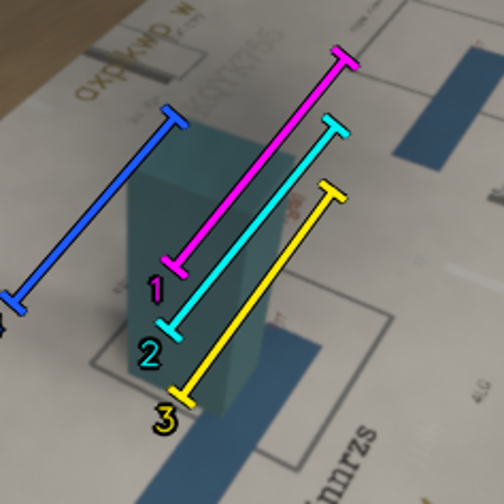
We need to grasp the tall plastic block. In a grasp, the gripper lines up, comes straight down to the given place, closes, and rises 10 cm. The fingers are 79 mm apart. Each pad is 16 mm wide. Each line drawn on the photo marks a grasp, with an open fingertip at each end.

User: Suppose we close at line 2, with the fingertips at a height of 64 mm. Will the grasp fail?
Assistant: No
